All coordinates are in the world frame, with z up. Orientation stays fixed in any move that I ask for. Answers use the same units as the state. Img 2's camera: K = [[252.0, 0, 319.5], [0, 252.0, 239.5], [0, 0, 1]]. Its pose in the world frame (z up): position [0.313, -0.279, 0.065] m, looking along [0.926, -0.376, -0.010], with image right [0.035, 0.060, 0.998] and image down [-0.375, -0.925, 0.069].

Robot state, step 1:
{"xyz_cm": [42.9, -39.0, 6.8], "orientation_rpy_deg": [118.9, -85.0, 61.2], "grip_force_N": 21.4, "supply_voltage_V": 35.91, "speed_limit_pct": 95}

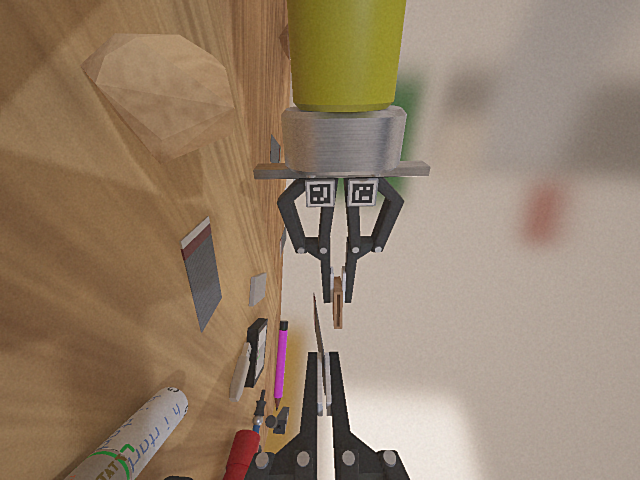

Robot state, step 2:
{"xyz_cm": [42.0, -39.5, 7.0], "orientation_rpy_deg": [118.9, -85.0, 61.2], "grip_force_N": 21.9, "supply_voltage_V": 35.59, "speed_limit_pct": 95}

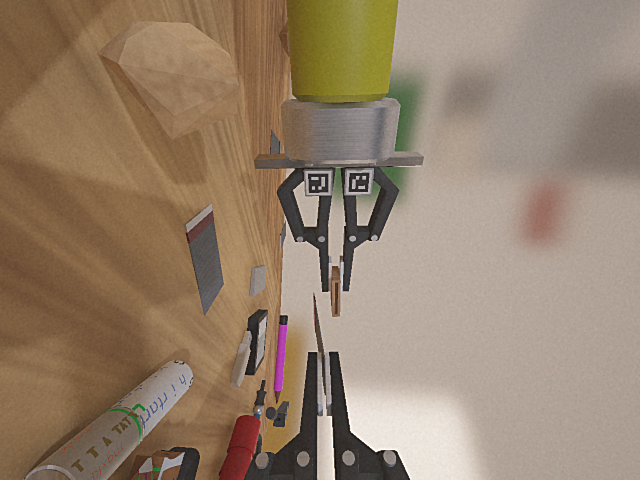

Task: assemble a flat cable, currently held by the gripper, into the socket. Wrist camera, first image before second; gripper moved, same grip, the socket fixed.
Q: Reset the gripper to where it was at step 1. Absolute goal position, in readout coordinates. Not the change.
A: [42.9, -39.0, 6.8]
